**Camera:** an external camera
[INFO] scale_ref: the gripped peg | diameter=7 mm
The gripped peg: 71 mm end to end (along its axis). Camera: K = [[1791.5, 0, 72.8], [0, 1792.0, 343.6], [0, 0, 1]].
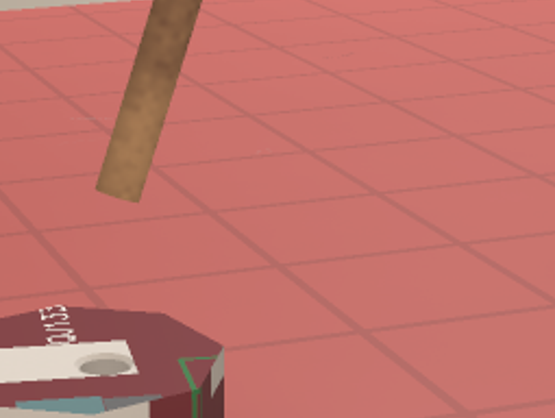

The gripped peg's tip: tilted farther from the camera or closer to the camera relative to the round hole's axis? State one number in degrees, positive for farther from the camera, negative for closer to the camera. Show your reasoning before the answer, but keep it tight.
If it were straight, the gripped peg would be seen about 74° from end-on
It's seen about 85° from end-on
Its top leans 85 - 74 = 11° farther from the camera, so its tip points closer to the camera
Answer: -11

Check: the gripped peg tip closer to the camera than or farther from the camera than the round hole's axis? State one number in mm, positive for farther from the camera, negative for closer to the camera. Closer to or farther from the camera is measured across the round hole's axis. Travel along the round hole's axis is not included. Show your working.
Tip at (116, 195), round hole at (104, 363)
Gap along the axis ≈ 26.5 mm
Pushed straight in, it lands at (120, 358)
Its miss has a component of 5.5 px farther from the camera
Scale that way ≈ 2.33 px/mm
Offset = 5.5 / 2.33 = 2.4 mm
Answer: 2.4

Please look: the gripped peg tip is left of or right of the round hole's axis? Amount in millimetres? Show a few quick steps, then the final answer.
Tip at (116, 195), round hole at (104, 363)
Gap along the axis ≈ 26.5 mm
Pushed straight in, it lands at (120, 358)
Its miss has a component of 16.0 px right
Scale that way ≈ 6.38 px/mm
Offset = 16.0 / 6.38 = 2.5 mm
Answer: 2.5 mm right

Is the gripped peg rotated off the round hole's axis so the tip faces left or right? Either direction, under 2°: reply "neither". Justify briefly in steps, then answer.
Tip at (116, 195)
20 mm back along its center line: (156, 68)
If it were straight, that would be at (114, 65)
The difference has a component of 42.7 px right
At about 6.71 px/mm, that's 42.7 / 6.71 = 6.4 mm
Its top leans asin(6.4 / 20) = 19° that way, so its tip points left
Answer: left
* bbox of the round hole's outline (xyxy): [79, 354, 130, 373]
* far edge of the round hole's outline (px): (104, 354)
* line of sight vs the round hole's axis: 68°
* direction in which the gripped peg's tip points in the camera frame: [-0.29, 0.94, 0.17]
